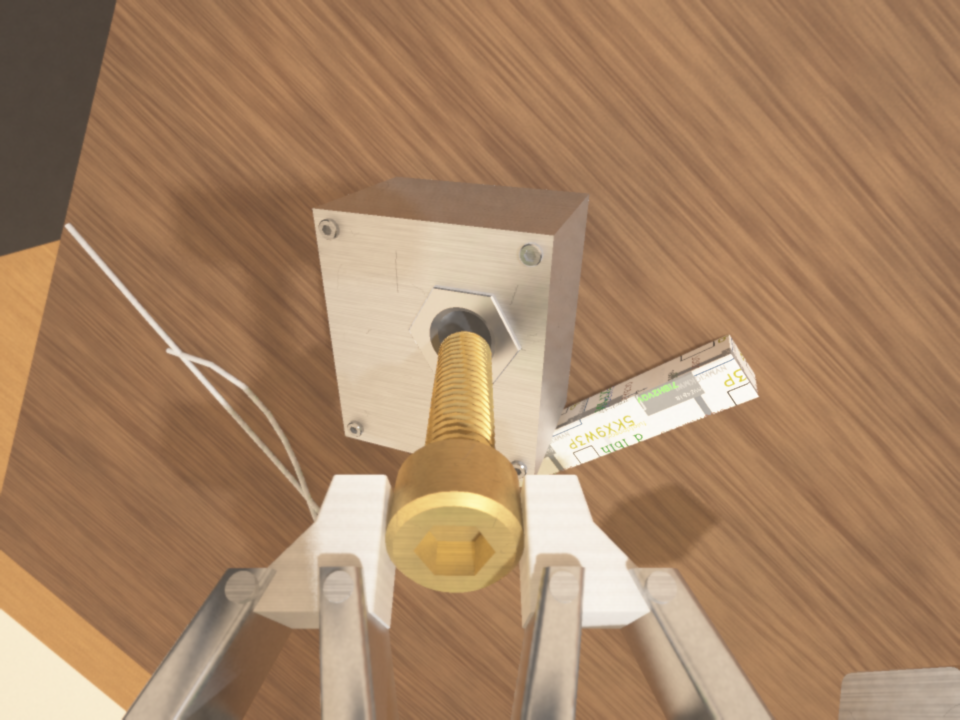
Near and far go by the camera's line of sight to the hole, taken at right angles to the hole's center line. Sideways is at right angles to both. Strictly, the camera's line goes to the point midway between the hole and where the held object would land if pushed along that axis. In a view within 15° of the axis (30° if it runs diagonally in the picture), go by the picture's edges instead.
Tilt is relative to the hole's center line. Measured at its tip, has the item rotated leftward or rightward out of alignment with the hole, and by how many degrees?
Leftward, 16°
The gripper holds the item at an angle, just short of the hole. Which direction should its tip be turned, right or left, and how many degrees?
Right, 16 degrees
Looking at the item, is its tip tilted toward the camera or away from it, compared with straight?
away
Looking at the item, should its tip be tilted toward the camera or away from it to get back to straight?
toward
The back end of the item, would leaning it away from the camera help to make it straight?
Yes
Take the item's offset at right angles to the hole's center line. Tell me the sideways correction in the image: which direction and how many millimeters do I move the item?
Left, 3 mm
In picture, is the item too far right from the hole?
Yes
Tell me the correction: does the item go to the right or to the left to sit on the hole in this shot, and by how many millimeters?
To the left, 3 millimeters
